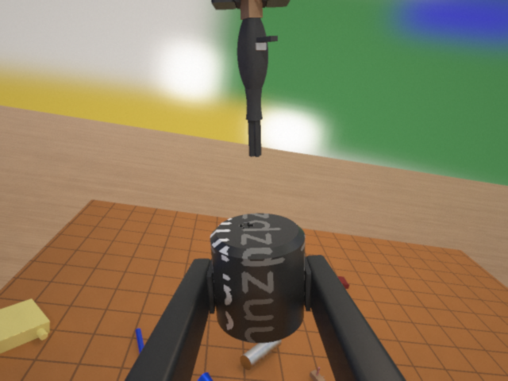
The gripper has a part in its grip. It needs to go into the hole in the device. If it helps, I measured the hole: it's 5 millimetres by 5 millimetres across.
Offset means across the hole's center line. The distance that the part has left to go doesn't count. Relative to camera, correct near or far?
Near
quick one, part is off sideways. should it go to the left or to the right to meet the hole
to the left
